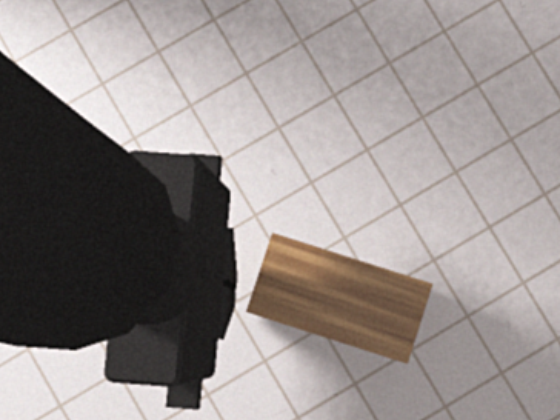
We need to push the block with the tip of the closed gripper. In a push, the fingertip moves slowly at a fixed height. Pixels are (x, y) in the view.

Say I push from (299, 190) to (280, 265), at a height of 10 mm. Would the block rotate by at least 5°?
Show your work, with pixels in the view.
In the view, it goes mostly down.
The center of mass is at (341, 299).
The push's line passes left of the center of mass.
Pushing down, left of the center of mass, turns it counterclockwise.
Answer: Yes.
